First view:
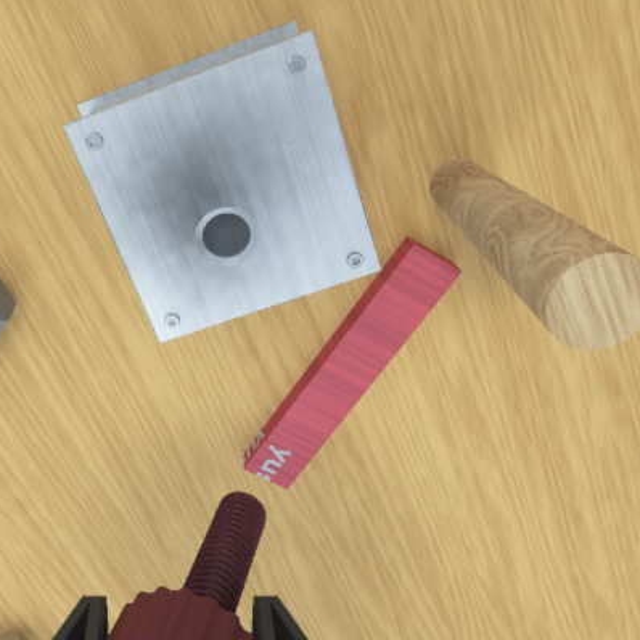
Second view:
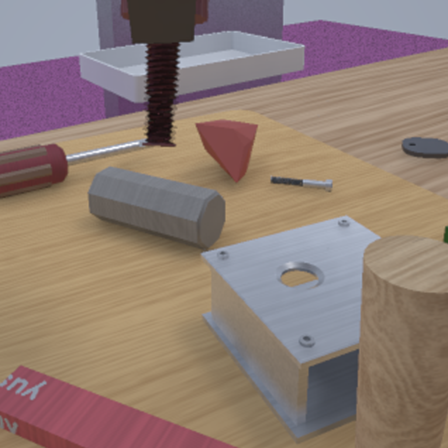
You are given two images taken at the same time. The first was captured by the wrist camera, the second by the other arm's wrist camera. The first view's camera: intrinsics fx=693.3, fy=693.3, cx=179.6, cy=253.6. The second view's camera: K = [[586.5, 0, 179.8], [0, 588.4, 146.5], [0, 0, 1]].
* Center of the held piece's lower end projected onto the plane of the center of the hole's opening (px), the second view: (165, 285)
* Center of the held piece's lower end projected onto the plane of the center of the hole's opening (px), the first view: (228, 384)
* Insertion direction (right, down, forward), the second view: [0.03, 0.94, 0.35]
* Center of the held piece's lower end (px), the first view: (243, 511)
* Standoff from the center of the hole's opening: 45 mm
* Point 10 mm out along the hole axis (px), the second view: (300, 246)
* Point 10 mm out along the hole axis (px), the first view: (229, 254)

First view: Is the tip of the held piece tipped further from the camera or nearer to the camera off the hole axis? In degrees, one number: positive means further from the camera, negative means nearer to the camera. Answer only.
8.2
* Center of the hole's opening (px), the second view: (299, 274)
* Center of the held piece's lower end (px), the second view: (159, 146)
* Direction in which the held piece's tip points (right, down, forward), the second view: [-0.04, 1.00, 0.03]

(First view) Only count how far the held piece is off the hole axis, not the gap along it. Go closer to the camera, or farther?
Closer.

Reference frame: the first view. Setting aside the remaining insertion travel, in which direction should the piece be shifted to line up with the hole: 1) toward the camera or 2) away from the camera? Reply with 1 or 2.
1

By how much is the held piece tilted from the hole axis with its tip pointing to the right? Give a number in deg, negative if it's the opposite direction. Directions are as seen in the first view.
17.9

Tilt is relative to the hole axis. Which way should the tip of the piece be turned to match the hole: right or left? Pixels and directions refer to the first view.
Left
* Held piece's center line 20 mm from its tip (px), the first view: (215, 582)
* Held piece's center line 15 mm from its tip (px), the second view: (161, 91)
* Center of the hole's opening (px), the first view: (226, 237)

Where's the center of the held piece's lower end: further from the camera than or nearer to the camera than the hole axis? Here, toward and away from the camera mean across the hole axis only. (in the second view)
Nearer
